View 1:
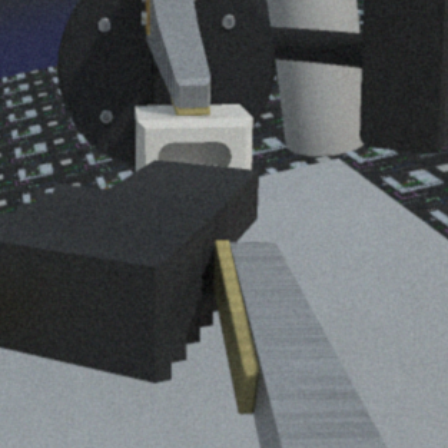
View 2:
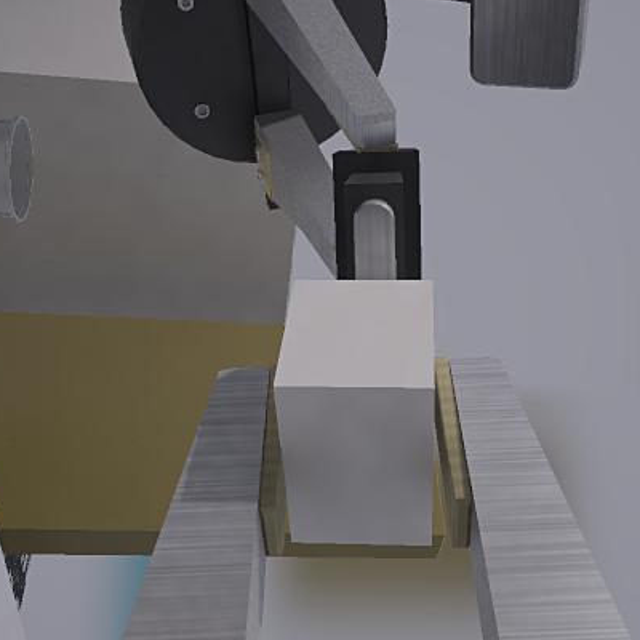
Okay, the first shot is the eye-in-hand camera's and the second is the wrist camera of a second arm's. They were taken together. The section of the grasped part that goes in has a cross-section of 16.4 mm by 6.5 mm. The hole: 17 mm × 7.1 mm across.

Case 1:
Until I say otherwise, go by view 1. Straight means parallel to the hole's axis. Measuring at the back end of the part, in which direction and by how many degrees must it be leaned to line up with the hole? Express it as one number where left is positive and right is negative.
-24°

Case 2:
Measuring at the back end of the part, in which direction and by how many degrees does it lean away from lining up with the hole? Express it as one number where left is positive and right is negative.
+24°

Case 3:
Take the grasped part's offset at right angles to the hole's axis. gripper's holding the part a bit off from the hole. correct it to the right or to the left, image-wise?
to the left

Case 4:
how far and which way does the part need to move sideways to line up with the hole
2.1 mm left

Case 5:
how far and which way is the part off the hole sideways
2.1 mm right

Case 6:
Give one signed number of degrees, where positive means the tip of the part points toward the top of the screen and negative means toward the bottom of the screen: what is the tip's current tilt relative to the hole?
3
